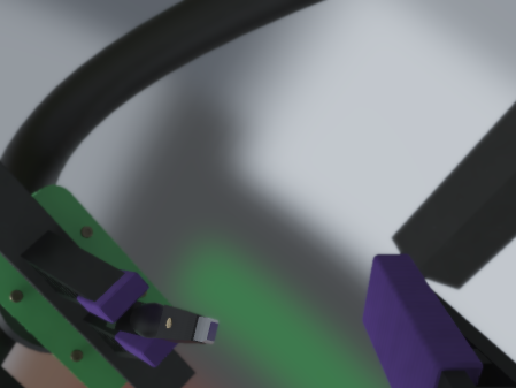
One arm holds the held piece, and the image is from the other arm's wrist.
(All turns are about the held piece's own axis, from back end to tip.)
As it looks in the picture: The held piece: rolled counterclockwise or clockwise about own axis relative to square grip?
counterclockwise

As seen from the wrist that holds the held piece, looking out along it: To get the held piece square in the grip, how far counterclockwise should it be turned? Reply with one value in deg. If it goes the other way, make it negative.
31

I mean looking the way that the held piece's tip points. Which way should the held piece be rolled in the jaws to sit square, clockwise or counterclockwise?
counterclockwise

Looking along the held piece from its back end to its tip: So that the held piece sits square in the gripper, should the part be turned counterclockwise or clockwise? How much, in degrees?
counterclockwise, 31 degrees
